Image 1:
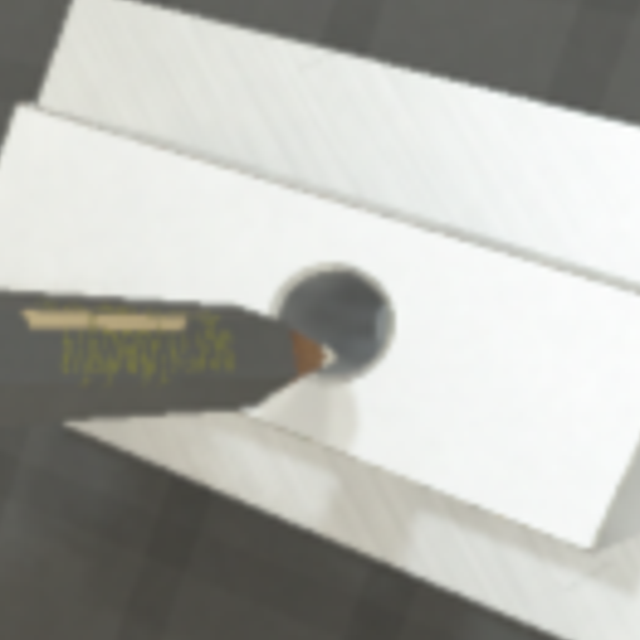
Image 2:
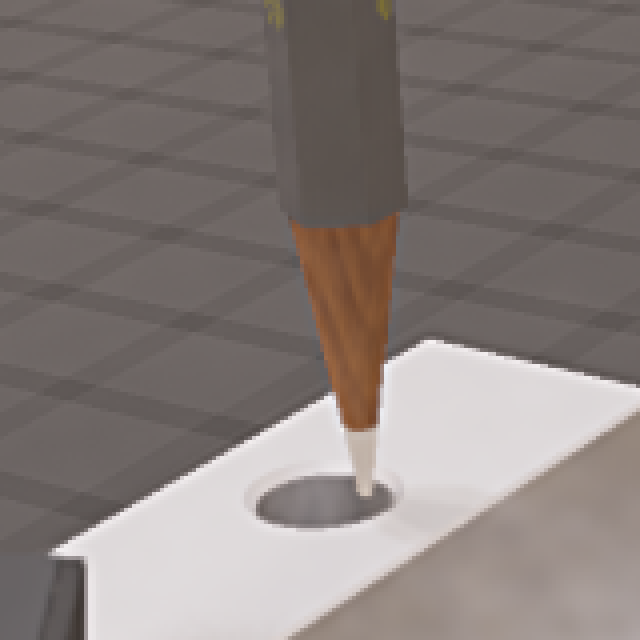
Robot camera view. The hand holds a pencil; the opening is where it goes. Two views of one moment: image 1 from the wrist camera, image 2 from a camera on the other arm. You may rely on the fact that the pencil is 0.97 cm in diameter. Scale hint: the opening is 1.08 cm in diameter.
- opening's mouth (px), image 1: (329, 323)
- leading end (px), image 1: (330, 356)
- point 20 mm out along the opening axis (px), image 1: (258, 320)
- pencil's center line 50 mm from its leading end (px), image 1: (121, 356)
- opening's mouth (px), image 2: (323, 493)
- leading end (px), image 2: (365, 493)
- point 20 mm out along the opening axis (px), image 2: (303, 249)
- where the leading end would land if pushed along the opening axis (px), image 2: (366, 495)
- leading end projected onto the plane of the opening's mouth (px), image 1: (330, 356)

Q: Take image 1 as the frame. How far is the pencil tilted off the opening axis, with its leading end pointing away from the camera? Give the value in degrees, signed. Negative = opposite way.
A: 0

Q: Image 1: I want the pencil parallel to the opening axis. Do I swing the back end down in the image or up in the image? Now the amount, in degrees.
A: 0 deg

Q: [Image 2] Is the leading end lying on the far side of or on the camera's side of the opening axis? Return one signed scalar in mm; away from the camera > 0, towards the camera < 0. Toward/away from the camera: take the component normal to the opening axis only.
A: -1.0

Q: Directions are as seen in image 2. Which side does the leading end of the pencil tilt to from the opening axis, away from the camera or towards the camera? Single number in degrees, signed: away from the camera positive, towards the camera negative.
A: 0

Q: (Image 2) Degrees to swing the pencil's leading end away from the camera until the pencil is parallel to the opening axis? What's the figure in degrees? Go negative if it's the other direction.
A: 0
